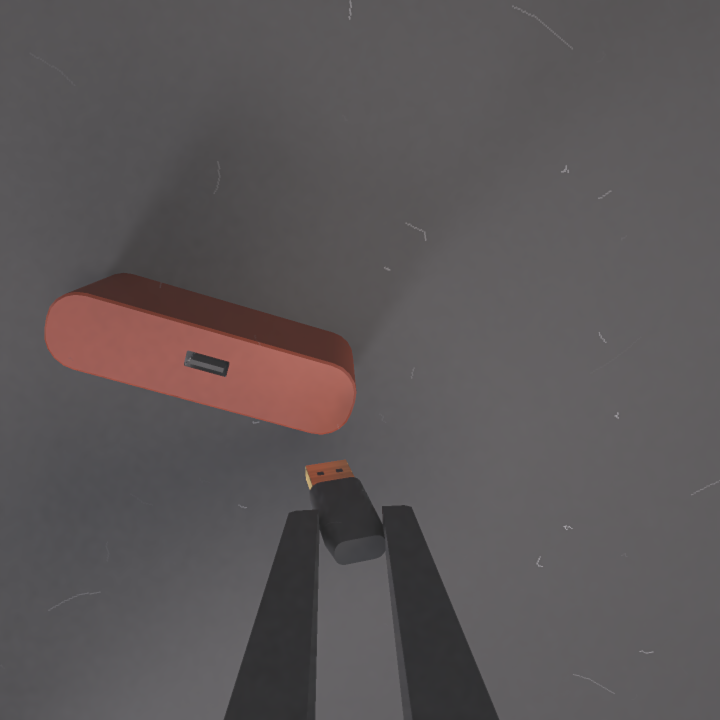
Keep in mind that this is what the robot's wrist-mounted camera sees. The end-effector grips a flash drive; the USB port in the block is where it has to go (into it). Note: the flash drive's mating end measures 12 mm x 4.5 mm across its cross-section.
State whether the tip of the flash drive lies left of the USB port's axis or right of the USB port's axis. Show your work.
Leading end at (326, 469), USB port at (206, 363)
Gap along the axis ≈ 8.0 mm
Pushed straight in, it lands at (326, 456)
Its miss has a component of 141.3 px right
Scale that way ≈ 3.46 px/mm
Offset = 141.3 / 3.46 = 40.8 mm
Final answer: Right

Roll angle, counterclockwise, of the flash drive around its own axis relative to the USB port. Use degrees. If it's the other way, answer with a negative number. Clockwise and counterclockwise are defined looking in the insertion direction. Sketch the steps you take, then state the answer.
Across its leading end, its midline runs from (305, 472) to (346, 465)
Matched to the USB port, that would run from (306, 466) to (345, 471)
So it's rolled about 19° counterclockwise
Final answer: 19

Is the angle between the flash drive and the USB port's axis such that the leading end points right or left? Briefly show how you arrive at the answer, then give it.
Leading end at (326, 469)
30 mm back along its center line: (352, 530)
If it were straight, that would be at (323, 527)
The difference has a component of 28.4 px right
At about 4.14 px/mm, that's 28.4 / 4.14 = 6.9 mm
Its tail end leans asin(6.9 / 30) = 13° that way, so its leading end points left
Final answer: Left

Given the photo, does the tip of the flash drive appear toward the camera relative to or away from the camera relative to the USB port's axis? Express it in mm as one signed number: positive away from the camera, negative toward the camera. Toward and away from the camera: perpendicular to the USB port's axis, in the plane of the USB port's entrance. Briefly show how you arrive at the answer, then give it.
Leading end at (326, 469), USB port at (206, 363)
Gap along the axis ≈ 8.0 mm
Pushed straight in, it lands at (326, 456)
Its miss has a component of 56.4 px away from the camera
Scale that way ≈ 3.2 px/mm
Offset = 56.4 / 3.2 = 17.6 mm
Final answer: 17.6

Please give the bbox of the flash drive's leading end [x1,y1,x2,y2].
[304, 458, 346, 479]

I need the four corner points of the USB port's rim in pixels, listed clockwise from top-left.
(187, 350), (230, 362), (226, 377), (183, 365)

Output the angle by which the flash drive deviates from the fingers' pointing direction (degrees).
13 degrees

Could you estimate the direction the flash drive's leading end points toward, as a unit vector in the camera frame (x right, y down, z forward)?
[-0.26, -0.33, 0.91]
